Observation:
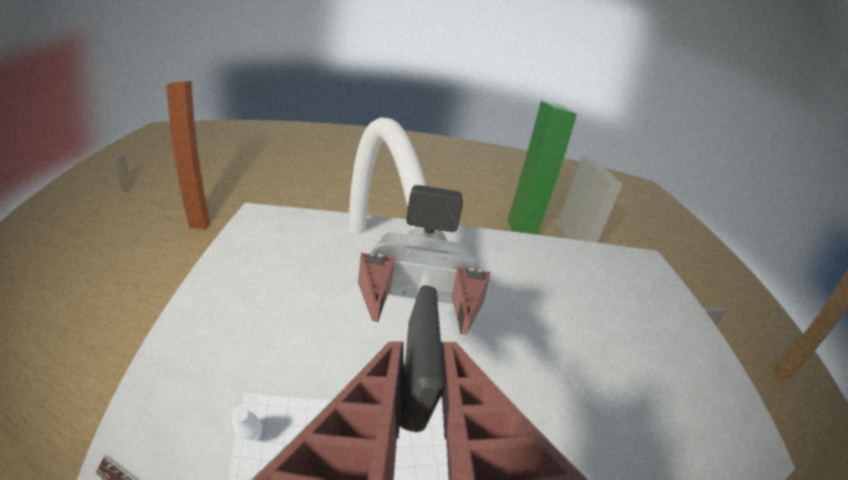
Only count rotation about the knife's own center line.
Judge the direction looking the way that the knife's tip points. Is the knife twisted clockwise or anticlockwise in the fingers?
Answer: clockwise

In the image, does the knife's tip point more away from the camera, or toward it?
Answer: away

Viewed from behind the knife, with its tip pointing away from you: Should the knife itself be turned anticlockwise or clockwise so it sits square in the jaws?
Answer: anticlockwise
